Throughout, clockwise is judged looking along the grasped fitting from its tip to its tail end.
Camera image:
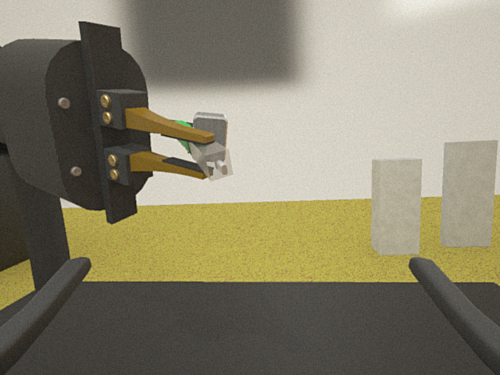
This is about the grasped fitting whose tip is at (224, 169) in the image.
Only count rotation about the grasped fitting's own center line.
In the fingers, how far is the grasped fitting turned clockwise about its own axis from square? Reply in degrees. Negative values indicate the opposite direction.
-13
